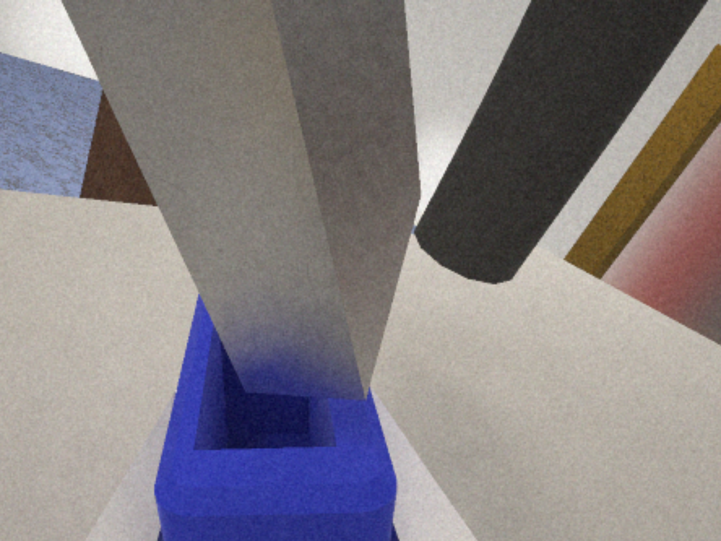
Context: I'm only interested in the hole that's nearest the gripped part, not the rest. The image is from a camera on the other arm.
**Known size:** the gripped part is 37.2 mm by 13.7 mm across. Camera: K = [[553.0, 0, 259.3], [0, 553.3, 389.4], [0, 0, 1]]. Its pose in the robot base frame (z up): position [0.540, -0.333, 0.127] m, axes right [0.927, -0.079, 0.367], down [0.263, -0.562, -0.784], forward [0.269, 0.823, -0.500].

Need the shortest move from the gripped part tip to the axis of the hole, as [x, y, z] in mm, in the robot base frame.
[-9.3, 4.6, -4.2]
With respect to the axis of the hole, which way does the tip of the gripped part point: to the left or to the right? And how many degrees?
14° right
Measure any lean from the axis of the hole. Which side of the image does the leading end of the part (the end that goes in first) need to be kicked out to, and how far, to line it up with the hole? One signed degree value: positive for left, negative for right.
14°
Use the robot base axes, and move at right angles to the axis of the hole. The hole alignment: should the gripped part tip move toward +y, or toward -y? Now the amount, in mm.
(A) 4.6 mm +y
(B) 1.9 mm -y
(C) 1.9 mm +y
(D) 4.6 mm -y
A
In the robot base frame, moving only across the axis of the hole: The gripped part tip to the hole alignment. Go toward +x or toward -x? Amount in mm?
9.3 mm -x
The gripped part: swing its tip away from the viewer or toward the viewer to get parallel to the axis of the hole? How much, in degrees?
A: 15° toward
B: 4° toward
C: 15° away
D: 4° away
A
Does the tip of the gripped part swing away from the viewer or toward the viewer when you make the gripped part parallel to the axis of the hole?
Toward
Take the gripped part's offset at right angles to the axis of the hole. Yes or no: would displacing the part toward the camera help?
No
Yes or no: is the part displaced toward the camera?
Yes
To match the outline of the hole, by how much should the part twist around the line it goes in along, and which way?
Anticlockwise, 21°.
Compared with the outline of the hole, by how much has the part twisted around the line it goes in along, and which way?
Clockwise, 21°.
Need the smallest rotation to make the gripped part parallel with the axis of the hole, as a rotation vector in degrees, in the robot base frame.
[-11, 16, -5]
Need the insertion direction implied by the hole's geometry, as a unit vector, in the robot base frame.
[0.40, -0.01, -0.92]
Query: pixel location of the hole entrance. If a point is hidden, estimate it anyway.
(264, 359)
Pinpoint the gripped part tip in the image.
(344, 287)
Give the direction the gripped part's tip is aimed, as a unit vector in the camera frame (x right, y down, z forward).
[0.29, 0.65, 0.71]
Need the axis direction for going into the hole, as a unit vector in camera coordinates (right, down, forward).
[0.04, 0.83, 0.56]
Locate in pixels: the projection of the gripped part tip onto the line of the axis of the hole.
(261, 279)
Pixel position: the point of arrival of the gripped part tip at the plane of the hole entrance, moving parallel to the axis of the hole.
(339, 371)
